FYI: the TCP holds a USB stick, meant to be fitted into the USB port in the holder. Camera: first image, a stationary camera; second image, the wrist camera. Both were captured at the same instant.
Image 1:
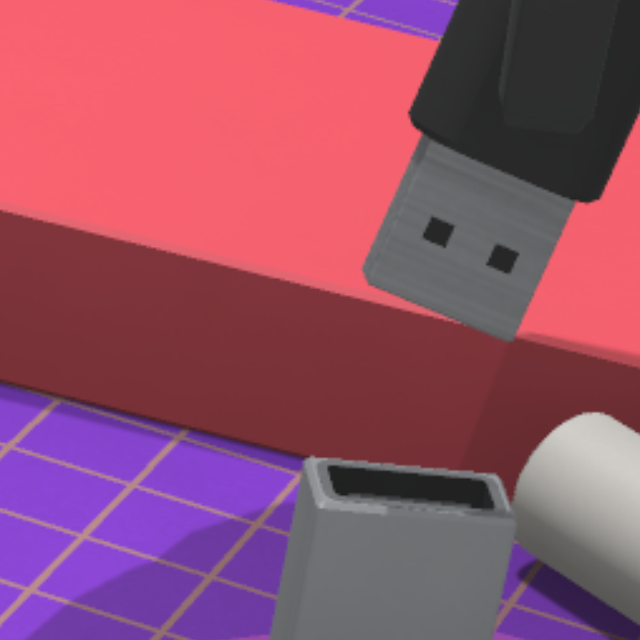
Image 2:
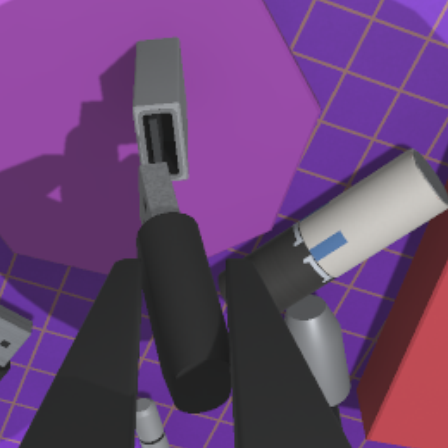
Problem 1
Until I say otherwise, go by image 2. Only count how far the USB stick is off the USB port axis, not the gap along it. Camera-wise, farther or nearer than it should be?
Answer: Nearer
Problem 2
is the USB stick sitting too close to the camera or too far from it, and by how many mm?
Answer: too close to the camera, 1.1 mm
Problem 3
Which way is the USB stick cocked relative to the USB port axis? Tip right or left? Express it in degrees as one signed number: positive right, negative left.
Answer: -12
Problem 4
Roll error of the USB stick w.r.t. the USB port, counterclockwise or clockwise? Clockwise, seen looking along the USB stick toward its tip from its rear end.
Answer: Clockwise
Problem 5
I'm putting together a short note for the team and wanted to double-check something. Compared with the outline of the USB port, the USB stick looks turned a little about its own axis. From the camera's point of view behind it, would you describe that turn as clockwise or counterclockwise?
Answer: Clockwise
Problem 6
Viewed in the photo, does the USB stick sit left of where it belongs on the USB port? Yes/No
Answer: Yes
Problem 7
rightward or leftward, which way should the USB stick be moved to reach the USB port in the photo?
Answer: rightward
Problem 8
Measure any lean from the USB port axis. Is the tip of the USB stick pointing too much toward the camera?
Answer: Yes
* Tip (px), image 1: (435, 307)
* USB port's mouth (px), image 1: (411, 487)
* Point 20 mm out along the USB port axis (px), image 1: (459, 250)
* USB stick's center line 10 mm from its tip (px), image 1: (490, 186)
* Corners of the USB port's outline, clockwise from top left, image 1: (325, 464), (485, 480), (496, 511), (335, 495)
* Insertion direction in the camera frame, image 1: [-0.20, 0.90, 0.39]
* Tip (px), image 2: (152, 188)
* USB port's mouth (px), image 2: (160, 145)
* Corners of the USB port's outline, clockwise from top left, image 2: (141, 114), (171, 112), (179, 174), (150, 177)
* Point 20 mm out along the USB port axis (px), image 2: (159, 208)
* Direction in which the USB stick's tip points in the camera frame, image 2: [-0.20, -0.73, 0.65]
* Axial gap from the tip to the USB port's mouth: 15.7 mm
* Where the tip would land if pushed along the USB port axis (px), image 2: (153, 139)
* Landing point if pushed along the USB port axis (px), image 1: (397, 493)
